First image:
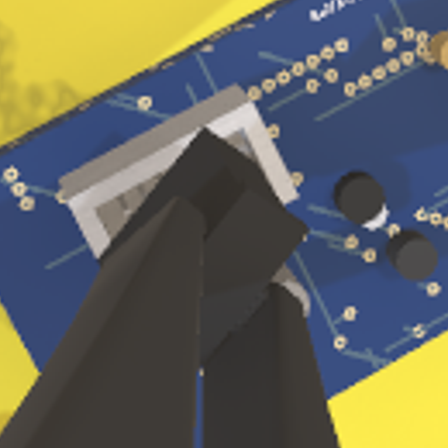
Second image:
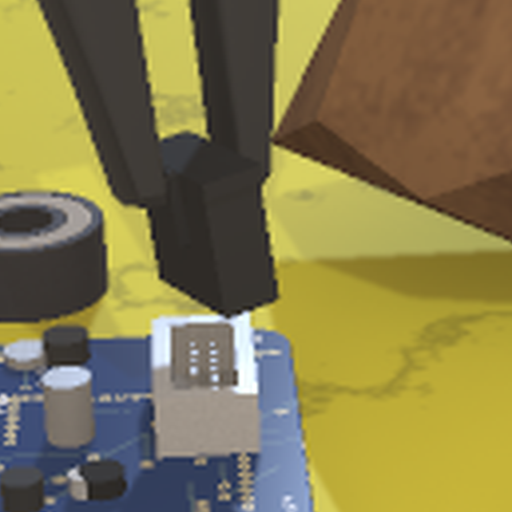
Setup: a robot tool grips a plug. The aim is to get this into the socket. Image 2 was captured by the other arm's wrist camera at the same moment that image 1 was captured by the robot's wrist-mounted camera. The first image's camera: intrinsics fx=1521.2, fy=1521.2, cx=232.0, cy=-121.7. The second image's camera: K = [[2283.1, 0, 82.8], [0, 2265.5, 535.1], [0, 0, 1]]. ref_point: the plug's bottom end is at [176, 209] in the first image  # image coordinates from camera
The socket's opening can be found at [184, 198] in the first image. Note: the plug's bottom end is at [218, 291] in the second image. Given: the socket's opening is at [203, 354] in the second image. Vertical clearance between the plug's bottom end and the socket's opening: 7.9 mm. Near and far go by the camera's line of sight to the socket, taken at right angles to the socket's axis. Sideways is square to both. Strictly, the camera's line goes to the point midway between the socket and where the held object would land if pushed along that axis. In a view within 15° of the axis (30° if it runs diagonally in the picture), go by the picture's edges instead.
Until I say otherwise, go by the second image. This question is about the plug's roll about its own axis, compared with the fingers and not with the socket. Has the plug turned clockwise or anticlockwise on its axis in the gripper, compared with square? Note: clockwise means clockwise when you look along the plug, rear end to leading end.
anticlockwise

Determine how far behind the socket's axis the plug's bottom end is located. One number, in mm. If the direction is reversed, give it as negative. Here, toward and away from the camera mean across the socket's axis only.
1.5

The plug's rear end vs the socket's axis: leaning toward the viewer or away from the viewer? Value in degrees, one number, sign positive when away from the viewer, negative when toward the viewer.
2

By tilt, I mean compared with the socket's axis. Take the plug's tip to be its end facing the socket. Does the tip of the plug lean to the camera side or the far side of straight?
It leans to the camera side, by 2°.

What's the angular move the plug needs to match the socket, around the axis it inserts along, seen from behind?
26 degrees clockwise

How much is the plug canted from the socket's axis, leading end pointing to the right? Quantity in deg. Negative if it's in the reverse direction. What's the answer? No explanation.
7

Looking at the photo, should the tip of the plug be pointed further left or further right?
It should be pointed further left.

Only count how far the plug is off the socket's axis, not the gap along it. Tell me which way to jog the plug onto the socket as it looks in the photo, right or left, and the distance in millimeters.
Left, 2.3 millimeters

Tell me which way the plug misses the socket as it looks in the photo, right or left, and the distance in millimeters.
Right, 2.3 millimeters
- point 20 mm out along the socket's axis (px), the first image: [223, 260]
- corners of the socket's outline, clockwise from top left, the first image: [94, 208], [242, 127], [273, 188], [126, 270]
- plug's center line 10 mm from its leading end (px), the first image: [197, 252]
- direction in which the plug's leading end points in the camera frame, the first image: [-0.24, -0.22, 0.95]
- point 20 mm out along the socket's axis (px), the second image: [195, 206]
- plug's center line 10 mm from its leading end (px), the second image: [205, 216]
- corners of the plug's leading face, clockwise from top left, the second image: [159, 281], [211, 263], [280, 301], [226, 321]
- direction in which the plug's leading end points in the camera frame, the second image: [0.19, 0.86, 0.47]
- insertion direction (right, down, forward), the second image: [0.08, 0.86, 0.51]
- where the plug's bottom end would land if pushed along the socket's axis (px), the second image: [221, 348]
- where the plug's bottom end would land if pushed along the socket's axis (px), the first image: [163, 187]
